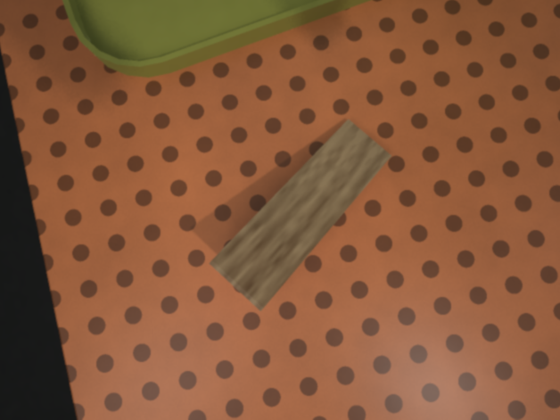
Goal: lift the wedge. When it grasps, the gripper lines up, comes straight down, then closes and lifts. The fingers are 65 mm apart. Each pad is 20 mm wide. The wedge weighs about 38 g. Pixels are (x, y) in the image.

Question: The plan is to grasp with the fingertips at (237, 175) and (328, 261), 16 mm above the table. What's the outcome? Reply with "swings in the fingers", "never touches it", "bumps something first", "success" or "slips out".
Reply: success
